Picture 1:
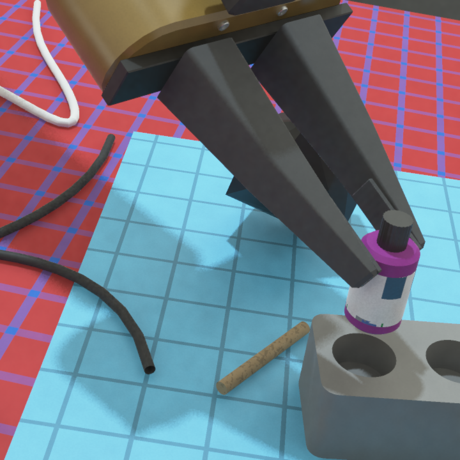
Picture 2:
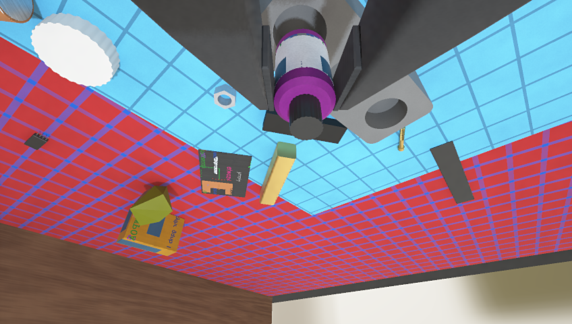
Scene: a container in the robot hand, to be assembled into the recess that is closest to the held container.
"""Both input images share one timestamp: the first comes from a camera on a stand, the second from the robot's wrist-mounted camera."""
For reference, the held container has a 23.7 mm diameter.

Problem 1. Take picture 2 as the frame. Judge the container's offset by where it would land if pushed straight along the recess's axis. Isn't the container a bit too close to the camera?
Yes
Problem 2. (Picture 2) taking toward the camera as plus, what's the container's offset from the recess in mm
+1 mm
